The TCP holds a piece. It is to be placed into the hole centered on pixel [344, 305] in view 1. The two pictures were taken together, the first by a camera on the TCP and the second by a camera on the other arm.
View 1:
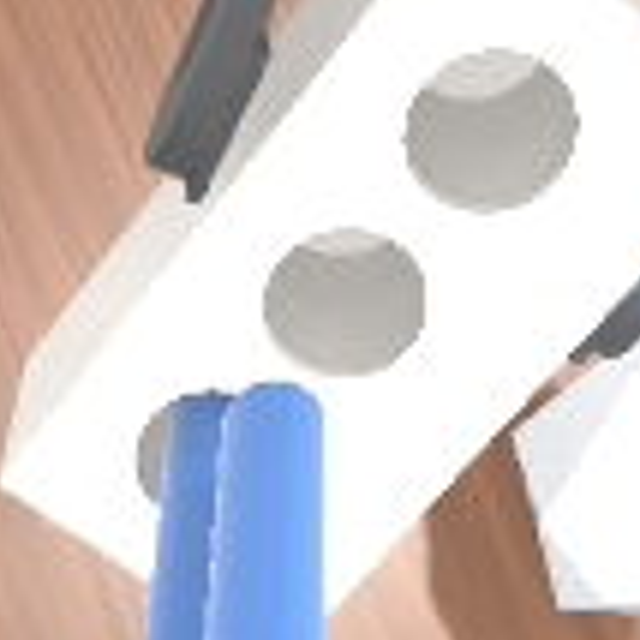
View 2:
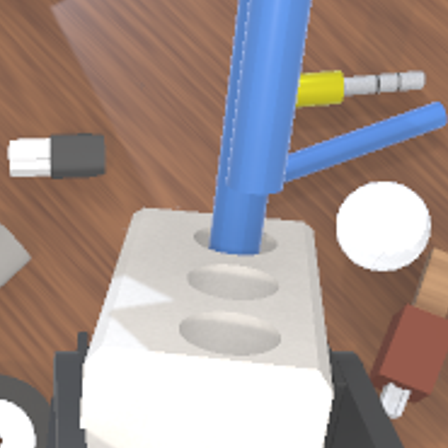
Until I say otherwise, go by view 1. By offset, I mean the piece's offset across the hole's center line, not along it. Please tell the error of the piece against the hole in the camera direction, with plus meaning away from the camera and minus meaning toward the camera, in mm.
+5.3 mm

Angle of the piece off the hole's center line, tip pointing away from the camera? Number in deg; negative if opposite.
-0.1
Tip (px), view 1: (274,426)
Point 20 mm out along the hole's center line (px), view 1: (345,399)
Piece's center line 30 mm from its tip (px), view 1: (266,594)
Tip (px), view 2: (254,185)
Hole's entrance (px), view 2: (232,281)
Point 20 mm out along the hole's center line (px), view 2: (248,163)
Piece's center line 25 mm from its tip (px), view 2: (276,27)
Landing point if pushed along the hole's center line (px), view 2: (243,265)
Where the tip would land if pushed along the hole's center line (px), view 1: (277,359)
